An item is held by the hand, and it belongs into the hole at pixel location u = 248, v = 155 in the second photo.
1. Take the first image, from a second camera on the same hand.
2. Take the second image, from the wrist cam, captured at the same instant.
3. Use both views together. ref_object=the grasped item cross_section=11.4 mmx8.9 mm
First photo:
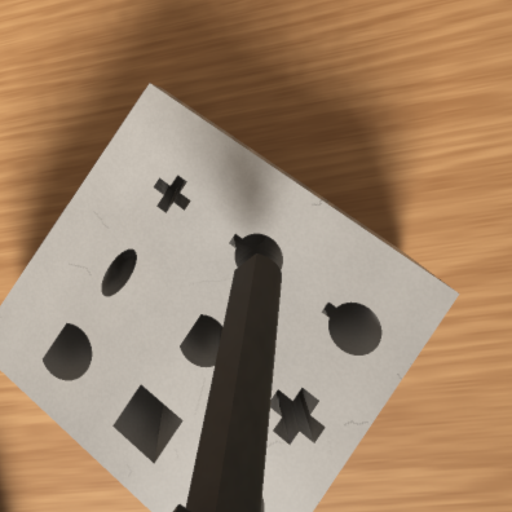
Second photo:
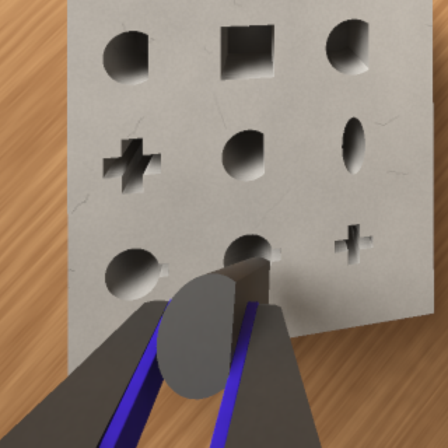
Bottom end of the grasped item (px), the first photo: [256, 269]
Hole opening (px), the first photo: [203, 340]
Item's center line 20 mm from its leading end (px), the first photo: [243, 358]
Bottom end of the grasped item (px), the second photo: [255, 287]
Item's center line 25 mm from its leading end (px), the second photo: [240, 300]
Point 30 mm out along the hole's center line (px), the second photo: [244, 234]
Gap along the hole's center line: 9.9 mm
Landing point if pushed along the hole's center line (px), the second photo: [255, 256]
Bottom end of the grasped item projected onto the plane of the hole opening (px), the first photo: [252, 254]

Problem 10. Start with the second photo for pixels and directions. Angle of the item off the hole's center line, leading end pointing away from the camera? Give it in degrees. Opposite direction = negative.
35

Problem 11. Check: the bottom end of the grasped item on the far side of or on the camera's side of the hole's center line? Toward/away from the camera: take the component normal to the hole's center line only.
Far side

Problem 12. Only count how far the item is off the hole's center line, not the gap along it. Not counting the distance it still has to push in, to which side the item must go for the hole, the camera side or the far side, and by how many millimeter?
To the camera side, 25.8 mm.

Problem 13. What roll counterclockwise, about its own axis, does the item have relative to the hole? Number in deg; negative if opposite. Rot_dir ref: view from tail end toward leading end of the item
-2

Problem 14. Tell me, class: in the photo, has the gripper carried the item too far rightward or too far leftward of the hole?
It has carried it too far rightward.

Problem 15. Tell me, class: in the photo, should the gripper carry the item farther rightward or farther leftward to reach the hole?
It should carry it farther leftward.

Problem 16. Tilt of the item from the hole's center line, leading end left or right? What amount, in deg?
Right, 7°

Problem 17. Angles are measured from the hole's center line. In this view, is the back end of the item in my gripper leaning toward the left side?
Yes
